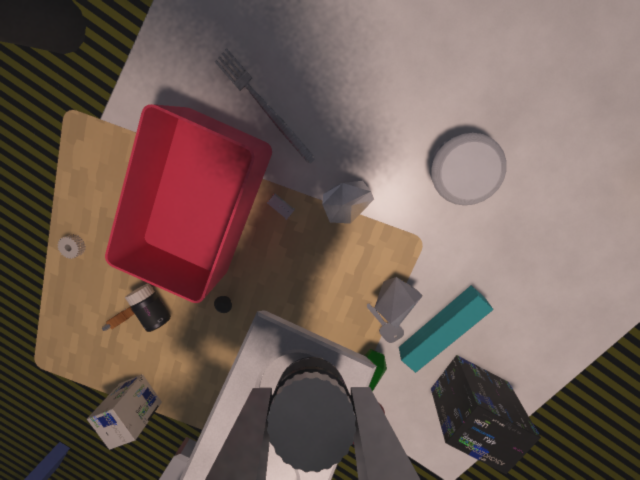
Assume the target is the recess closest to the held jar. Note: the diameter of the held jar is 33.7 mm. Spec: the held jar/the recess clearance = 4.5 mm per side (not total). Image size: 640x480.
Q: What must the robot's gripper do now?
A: Move the held jar 7.4 mm to the left and 5.4 mm toward the bottom of the picture. Then guide it straight in.
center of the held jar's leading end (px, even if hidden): (311, 391)
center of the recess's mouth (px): (297, 393)
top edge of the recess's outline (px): (297, 353)
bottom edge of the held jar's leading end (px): (311, 424)
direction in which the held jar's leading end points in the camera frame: [0.00, 0.17, 0.99]
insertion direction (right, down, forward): [0.00, 0.16, 0.99]

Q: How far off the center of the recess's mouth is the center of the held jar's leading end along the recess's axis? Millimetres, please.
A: Hard to tell from nearly end-on: roughly 7 to 30 mm. A side view would settle it.
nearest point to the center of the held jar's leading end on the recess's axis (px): (296, 403)
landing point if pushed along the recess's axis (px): (310, 383)
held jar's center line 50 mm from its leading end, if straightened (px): (312, 423)
